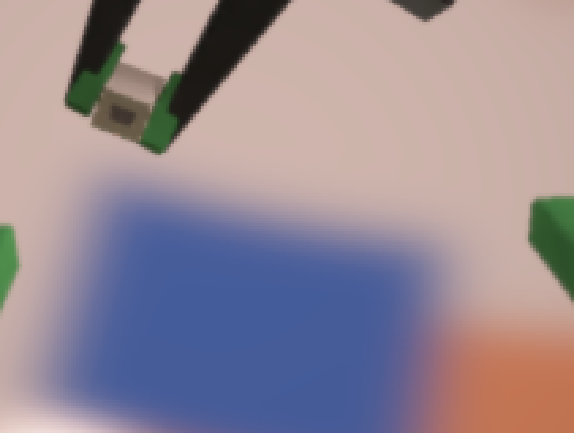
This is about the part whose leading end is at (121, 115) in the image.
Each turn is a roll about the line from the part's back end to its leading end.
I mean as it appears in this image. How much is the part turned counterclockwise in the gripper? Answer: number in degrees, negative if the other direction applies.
7.4
